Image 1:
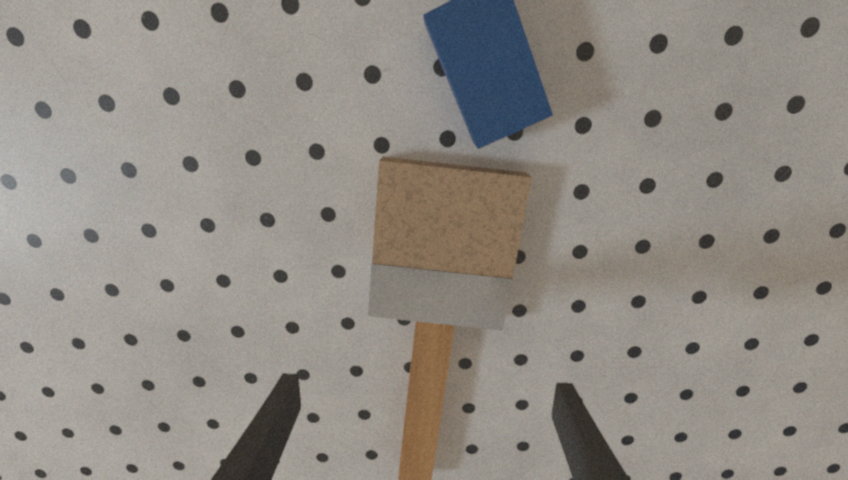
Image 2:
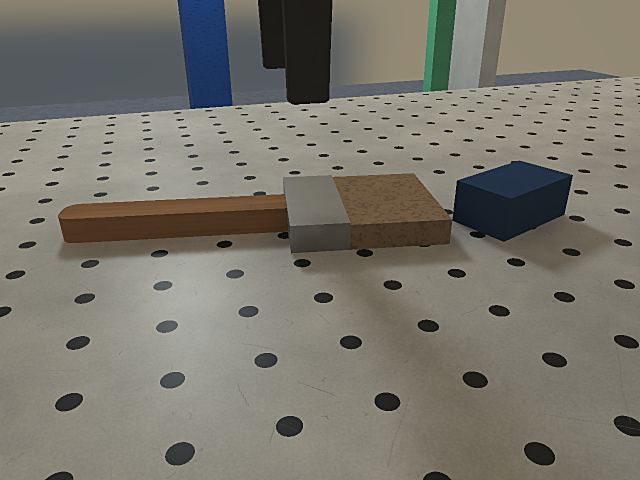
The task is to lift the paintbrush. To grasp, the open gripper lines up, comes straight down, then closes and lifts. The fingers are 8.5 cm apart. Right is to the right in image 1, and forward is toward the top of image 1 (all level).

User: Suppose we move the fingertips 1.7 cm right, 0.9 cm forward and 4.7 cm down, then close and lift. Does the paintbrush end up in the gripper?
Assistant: No
